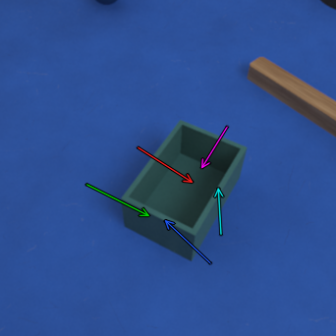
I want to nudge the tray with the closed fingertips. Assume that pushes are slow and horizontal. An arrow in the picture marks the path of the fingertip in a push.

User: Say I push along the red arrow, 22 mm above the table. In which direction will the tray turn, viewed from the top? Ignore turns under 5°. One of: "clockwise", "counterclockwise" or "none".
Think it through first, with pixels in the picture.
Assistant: The push goes from [138, 147] to [191, 181].
In the picture, it goes mostly right.
The center of mass is at [185, 190].
The push's line passes above the center of mass.
Pushing right, above the center of mass, turns it clockwise.
Answer: clockwise
